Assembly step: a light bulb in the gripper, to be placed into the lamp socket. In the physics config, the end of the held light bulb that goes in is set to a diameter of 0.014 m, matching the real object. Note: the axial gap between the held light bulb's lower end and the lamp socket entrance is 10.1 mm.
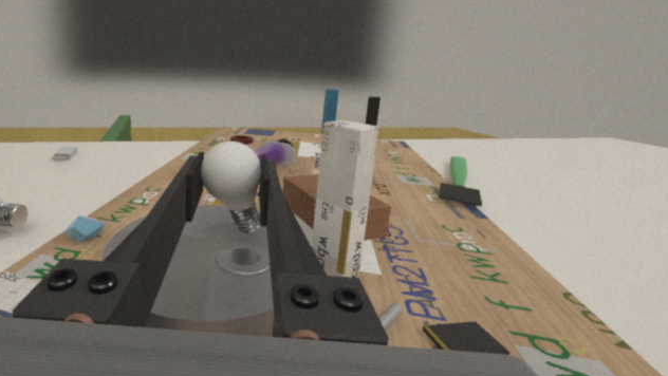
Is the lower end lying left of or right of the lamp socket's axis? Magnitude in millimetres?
right, 1.3 mm
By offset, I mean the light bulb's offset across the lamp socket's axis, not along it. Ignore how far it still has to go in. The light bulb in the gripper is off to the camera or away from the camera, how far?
Away from the camera, 12.1 mm.
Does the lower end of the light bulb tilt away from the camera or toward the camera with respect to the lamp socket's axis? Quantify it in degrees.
away, 7 degrees
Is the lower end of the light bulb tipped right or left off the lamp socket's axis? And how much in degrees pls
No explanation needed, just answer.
right, 18 degrees
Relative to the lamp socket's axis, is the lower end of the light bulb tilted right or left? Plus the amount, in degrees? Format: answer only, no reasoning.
right, 18 degrees
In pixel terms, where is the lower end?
(248, 225)
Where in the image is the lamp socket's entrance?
(244, 256)
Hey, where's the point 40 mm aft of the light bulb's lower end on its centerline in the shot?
(225, 155)
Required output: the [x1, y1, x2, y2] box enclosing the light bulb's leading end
[236, 218, 261, 234]
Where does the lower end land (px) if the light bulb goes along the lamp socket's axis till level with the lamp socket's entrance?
(247, 243)
